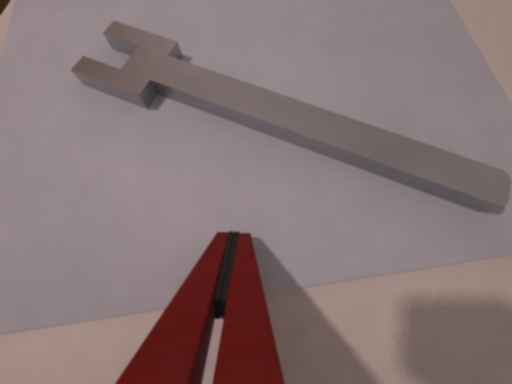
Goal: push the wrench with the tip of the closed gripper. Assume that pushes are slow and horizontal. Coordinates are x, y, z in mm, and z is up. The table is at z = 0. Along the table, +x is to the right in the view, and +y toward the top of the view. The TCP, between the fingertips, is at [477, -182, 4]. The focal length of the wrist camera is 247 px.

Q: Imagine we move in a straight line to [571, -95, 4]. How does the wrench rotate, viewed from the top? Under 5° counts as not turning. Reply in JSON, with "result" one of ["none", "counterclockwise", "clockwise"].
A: {"result": "counterclockwise"}
